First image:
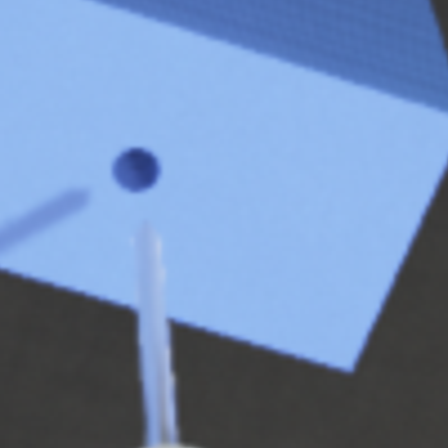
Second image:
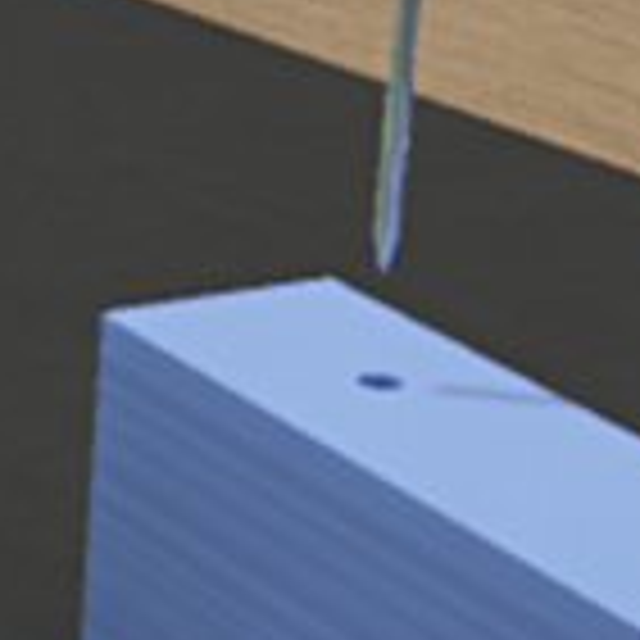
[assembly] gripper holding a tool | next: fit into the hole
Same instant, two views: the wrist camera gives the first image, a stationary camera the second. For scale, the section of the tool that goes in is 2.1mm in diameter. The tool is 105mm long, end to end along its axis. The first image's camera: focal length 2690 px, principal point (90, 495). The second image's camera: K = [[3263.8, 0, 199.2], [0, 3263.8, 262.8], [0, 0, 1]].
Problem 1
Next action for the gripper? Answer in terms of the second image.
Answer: It's lined up and straight, so slide it straight in.
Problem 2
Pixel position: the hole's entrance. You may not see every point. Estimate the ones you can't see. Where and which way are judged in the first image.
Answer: (136, 170)
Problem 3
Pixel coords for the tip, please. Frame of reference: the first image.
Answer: (145, 221)
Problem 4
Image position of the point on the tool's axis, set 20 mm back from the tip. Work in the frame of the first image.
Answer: (154, 346)
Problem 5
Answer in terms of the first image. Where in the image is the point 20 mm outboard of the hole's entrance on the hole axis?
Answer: (144, 286)
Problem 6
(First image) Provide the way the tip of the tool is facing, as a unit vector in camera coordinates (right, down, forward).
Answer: [-0.02, -0.55, 0.84]
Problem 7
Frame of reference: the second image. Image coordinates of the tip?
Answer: (383, 269)
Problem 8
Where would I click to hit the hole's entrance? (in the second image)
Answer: (380, 381)
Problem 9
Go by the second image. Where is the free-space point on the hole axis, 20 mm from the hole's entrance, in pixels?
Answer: (400, 161)
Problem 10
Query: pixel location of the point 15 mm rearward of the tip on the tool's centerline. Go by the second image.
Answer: (399, 100)
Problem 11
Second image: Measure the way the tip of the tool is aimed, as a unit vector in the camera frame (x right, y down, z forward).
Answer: [-0.07, 0.95, 0.32]
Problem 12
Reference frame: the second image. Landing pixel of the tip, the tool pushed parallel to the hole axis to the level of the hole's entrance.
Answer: (372, 382)
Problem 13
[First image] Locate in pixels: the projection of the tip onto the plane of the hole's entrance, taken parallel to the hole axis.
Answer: (140, 163)
